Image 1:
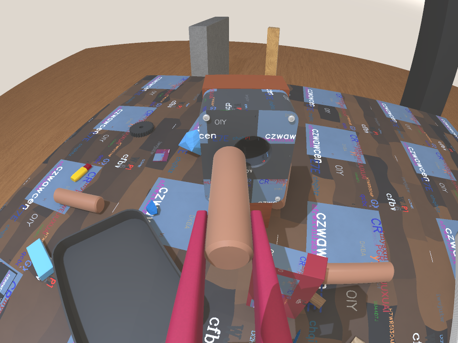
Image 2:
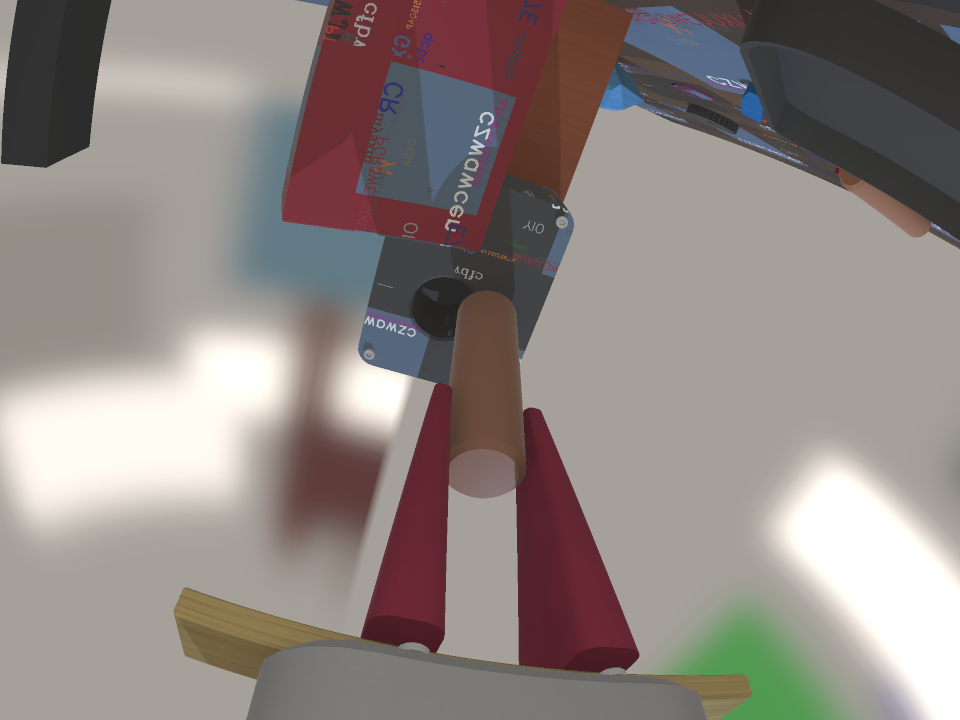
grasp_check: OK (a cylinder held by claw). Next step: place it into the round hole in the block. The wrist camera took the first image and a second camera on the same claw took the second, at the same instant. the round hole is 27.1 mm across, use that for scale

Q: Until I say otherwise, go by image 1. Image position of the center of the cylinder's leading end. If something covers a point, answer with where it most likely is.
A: (229, 158)
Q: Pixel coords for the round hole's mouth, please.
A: (252, 152)
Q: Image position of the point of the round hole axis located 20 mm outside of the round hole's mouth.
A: (254, 170)
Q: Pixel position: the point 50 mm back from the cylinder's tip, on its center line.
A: (229, 205)
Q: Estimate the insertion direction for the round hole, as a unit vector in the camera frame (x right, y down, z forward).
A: [0.00, -0.65, 0.76]
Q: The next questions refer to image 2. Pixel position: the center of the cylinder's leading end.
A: (486, 314)
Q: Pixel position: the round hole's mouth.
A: (444, 309)
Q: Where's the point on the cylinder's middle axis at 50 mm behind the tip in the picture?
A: (485, 390)
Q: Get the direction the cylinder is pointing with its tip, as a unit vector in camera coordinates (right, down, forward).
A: [0.02, -0.56, 0.82]
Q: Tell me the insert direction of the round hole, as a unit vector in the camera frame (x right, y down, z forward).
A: [0.00, -0.49, 0.87]
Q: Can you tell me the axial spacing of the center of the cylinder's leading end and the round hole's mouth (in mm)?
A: 2 mm
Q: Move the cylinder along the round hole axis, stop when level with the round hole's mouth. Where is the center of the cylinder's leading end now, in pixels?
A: (486, 312)
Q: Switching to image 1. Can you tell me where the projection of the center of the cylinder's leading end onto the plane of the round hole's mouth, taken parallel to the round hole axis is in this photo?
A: (229, 156)
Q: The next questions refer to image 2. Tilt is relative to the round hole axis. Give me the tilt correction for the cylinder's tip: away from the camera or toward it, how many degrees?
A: Away from the camera, 5°
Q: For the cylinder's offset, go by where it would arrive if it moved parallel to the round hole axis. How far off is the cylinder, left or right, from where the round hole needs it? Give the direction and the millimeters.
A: 17 mm right
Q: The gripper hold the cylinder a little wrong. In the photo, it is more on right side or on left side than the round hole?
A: Right side
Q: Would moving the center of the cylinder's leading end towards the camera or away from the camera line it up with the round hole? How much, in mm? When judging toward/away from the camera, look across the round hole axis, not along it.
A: 0 mm
